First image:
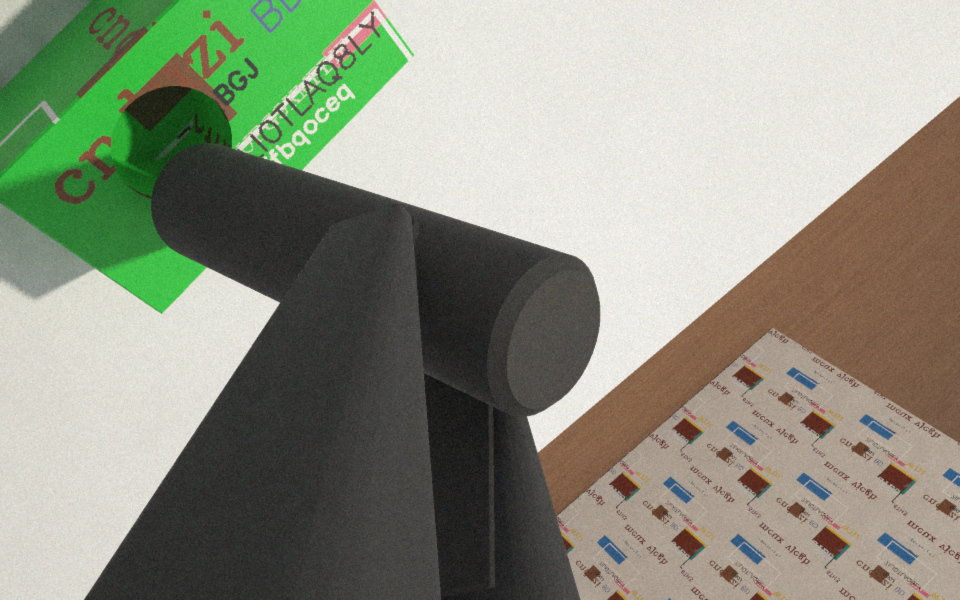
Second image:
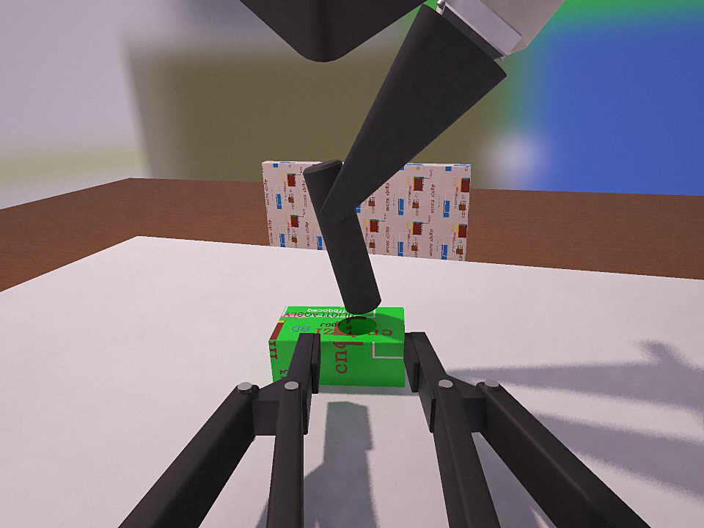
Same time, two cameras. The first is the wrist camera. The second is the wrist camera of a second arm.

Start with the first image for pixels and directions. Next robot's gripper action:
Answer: Swing the held rod's rear end 11.9 degrees to the left and 7.5 degrees toward the bottom of the picture, pivoting on its tip. Shift the held rod 1 mm to the left and 6 mm toward the top of the picture. Then slide it straight in.
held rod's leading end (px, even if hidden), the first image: (201, 199)
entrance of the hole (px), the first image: (173, 145)
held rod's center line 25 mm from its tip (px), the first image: (301, 239)
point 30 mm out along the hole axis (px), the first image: (252, 227)
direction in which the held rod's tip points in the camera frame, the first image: [-0.72, -0.28, 0.64]
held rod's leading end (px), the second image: (364, 307)
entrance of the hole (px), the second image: (357, 325)
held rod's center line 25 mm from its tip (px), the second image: (349, 258)
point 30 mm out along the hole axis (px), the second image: (355, 264)
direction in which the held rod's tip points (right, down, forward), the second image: [0.27, 0.91, 0.32]
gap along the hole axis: 7 mm
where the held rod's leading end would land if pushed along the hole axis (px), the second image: (364, 319)
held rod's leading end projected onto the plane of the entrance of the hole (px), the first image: (186, 183)
